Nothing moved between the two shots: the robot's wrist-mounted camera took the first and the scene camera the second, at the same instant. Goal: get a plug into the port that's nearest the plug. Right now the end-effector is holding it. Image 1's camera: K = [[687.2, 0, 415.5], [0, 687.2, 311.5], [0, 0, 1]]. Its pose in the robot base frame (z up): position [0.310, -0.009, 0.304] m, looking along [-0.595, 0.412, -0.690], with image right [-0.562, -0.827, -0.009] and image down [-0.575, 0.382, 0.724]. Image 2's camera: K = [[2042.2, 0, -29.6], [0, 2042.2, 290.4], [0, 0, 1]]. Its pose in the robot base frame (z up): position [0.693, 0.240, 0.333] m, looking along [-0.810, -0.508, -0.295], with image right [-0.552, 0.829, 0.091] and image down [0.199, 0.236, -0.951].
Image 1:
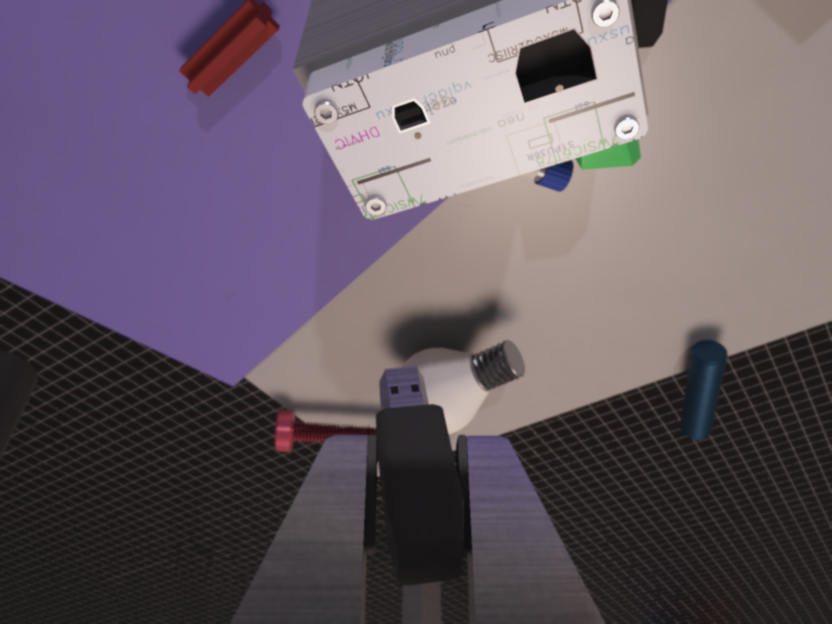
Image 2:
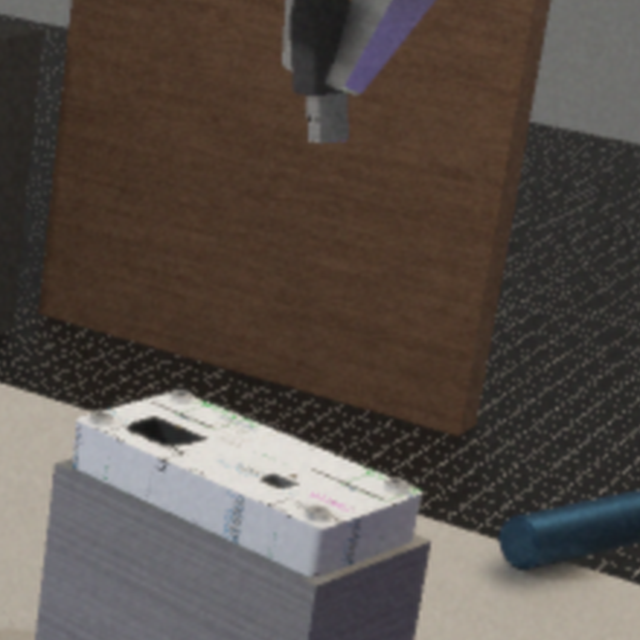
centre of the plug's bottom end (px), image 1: (401, 381)
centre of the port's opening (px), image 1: (409, 115)
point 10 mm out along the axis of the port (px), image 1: (408, 135)
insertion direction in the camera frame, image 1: [0.01, -0.72, 0.69]
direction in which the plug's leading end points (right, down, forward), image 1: [-0.13, -0.62, 0.78]
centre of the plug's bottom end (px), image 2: (327, 140)
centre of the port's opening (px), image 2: (277, 481)
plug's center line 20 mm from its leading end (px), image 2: (323, 59)
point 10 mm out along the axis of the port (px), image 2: (282, 445)
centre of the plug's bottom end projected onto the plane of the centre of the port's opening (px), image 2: (277, 481)
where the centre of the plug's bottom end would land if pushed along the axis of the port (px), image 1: (409, 115)
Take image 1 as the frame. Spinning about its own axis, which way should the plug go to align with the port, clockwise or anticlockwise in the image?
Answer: It should go anticlockwise.
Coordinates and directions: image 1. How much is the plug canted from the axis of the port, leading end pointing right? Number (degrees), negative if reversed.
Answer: -8
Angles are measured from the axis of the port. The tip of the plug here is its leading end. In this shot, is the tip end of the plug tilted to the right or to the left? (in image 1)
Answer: It's tilted to the left.
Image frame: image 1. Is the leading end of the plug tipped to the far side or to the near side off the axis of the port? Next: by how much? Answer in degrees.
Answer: 8 degrees to the far side
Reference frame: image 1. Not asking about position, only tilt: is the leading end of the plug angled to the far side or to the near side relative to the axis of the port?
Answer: far side
